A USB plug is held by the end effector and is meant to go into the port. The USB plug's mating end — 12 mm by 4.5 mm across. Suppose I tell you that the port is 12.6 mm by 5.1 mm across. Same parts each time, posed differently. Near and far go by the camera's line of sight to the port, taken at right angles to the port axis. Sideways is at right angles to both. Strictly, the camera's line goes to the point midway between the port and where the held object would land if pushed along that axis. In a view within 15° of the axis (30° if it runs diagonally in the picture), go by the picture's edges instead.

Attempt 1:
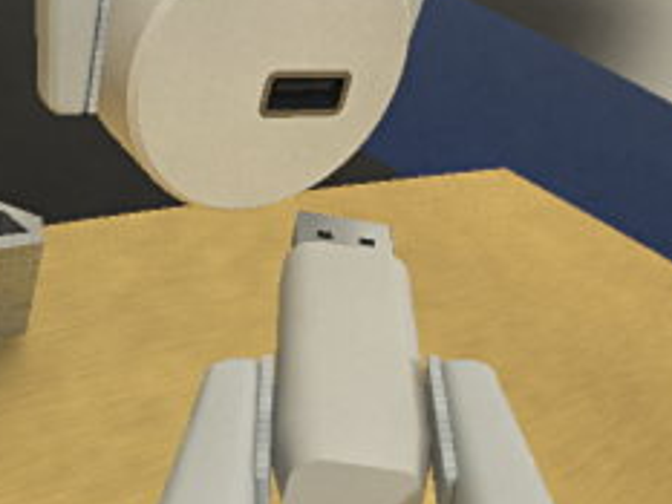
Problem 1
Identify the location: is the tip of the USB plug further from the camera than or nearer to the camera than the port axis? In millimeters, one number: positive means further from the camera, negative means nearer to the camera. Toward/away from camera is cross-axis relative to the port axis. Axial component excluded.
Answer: -1
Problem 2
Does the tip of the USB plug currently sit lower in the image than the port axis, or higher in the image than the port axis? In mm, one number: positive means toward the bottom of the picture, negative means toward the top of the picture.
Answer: 11
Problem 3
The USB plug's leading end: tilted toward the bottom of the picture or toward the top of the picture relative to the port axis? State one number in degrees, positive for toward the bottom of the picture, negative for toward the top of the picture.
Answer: -18.0
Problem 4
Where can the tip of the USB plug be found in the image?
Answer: [341, 232]
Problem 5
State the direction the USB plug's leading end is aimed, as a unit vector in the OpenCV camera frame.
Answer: [0.00, -0.58, 0.81]
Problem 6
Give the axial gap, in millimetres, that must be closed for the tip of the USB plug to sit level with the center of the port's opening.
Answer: 23 mm

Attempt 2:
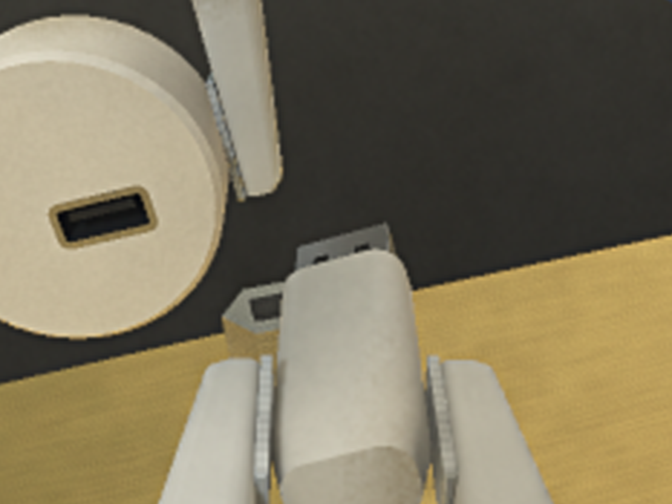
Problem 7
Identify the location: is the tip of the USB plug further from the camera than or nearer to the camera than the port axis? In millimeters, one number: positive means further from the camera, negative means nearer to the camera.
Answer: -7
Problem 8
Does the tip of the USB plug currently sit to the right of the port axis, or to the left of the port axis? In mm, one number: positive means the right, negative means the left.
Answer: 33
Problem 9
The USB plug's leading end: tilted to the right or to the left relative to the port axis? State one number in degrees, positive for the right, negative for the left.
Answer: 1.7
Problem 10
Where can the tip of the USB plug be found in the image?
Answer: [346, 249]
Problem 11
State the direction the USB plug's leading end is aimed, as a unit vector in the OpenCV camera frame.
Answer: [0.01, -0.53, 0.85]
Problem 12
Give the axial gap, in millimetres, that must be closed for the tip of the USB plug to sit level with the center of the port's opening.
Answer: 12 mm
